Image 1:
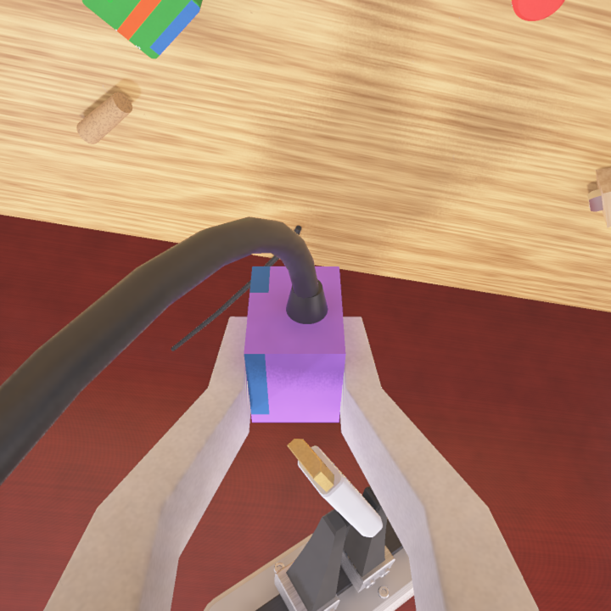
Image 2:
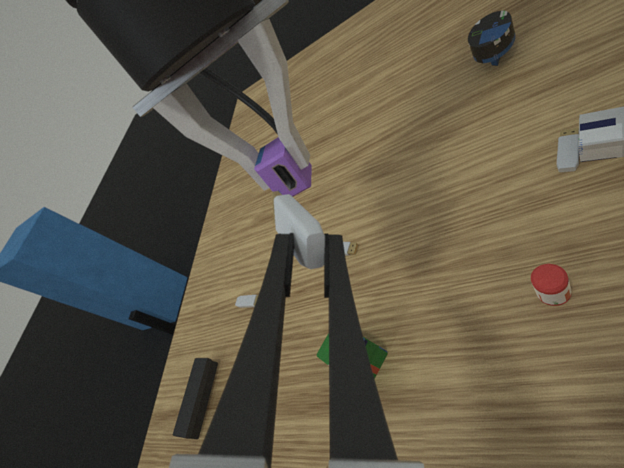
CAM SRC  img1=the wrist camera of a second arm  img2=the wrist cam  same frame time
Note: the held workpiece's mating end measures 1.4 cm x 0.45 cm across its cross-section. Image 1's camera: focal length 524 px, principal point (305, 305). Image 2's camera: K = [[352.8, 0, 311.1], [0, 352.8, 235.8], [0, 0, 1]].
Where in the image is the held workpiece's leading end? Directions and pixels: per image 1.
(305, 455)
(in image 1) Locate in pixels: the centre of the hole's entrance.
(305, 382)
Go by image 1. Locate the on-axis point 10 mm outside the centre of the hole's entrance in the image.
(305, 406)
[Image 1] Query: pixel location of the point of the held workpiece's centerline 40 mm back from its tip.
(359, 511)
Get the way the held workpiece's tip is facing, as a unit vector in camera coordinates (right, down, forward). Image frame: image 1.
[-0.43, -0.63, -0.65]
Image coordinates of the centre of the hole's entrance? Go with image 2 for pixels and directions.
(285, 176)
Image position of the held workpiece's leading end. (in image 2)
(277, 206)
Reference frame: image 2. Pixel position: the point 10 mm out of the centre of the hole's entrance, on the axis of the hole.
(284, 187)
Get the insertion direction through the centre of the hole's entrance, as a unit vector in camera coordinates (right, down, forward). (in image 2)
[0.01, -0.63, 0.77]
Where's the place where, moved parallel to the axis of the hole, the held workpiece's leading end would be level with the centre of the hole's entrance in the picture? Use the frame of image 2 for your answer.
(283, 172)
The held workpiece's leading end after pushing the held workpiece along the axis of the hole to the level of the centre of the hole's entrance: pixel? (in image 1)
(306, 392)
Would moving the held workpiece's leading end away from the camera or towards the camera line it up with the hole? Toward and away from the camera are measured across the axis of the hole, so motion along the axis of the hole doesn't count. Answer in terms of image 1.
Away
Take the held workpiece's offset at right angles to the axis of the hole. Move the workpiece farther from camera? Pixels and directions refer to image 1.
Yes
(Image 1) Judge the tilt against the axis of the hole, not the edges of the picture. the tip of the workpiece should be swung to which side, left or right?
right
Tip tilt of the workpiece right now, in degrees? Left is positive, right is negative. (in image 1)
+26°
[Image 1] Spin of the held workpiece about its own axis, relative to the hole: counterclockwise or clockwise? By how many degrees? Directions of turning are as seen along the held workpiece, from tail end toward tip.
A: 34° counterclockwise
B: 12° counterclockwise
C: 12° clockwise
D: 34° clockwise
D
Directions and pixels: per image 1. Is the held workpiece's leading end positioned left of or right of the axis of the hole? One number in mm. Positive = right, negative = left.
0
